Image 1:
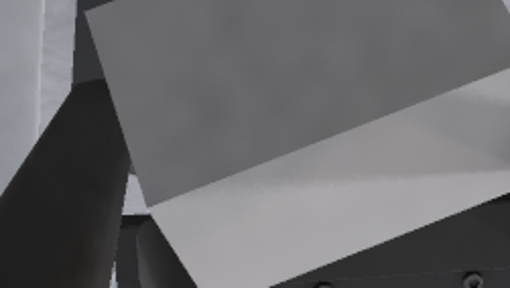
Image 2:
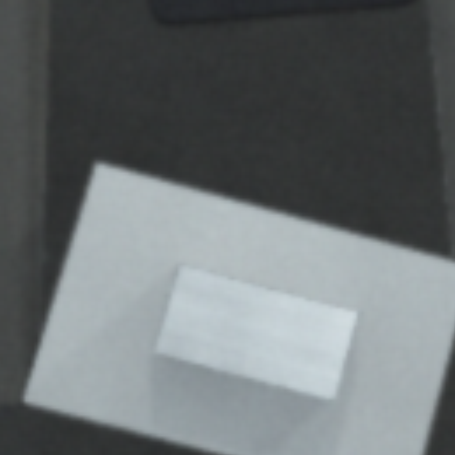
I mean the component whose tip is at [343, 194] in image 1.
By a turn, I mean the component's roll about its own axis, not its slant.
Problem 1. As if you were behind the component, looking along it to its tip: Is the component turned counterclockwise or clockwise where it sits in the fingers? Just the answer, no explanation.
counterclockwise
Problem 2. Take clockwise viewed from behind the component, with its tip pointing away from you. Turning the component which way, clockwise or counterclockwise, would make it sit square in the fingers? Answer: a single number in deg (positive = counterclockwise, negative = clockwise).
-20
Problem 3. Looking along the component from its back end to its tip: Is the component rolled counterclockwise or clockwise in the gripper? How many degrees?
counterclockwise, 20°
